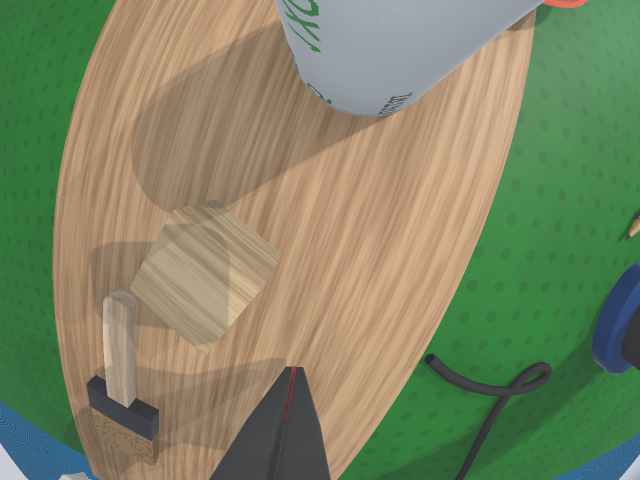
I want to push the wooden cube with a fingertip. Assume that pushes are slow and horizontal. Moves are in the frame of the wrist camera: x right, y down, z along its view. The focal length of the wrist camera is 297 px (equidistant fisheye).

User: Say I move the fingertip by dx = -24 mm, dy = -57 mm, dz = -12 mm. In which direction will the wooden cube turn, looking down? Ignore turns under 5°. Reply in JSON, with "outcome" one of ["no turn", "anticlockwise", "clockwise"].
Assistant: {"outcome": "anticlockwise"}

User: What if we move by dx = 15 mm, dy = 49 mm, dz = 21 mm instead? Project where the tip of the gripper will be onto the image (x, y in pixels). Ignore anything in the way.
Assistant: (324, 427)

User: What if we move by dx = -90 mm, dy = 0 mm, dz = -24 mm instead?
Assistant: (108, 368)

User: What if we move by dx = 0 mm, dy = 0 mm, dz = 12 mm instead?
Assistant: (296, 360)
